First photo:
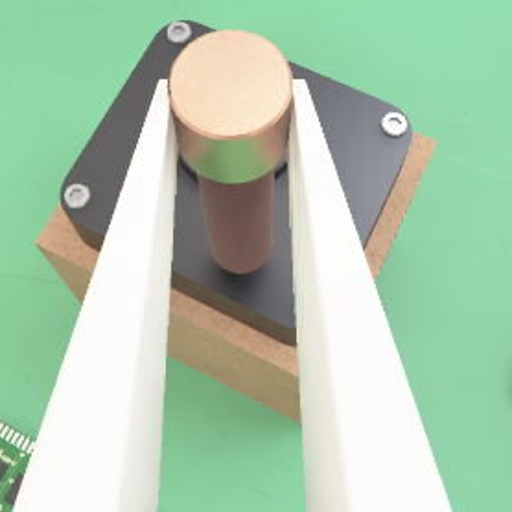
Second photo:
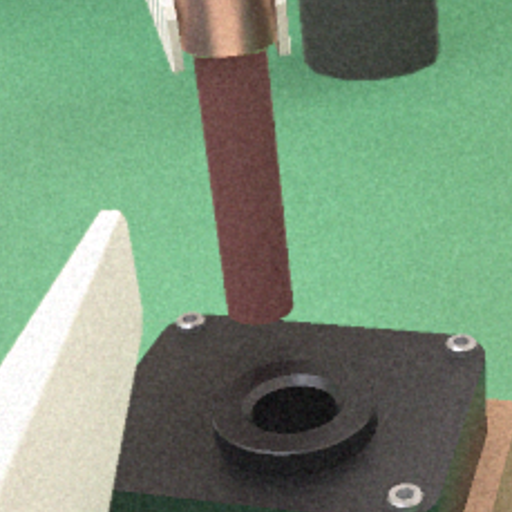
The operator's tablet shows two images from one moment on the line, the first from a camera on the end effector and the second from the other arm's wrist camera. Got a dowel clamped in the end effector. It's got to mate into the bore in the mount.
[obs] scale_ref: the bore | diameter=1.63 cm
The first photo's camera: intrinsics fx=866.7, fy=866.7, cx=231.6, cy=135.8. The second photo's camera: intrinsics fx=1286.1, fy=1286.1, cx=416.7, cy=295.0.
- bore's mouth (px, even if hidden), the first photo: (234, 124)
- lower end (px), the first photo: (240, 243)
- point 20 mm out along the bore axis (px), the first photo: (232, 84)
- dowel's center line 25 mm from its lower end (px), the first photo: (238, 202)
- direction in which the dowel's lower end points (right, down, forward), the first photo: [0.03, 0.42, 0.91]
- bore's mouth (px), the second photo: (293, 403)
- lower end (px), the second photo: (260, 307)
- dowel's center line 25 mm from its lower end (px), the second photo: (247, 198)
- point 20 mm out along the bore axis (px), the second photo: (283, 311)
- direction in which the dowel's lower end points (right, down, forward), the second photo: [0.04, 0.87, 0.50]
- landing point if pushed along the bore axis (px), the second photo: (262, 323)
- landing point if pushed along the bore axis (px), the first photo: (241, 248)

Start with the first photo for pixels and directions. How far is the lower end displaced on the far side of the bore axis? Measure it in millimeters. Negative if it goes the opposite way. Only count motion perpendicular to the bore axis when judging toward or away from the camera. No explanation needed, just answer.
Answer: -30.8

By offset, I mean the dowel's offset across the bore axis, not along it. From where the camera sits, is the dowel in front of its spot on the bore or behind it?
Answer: in front
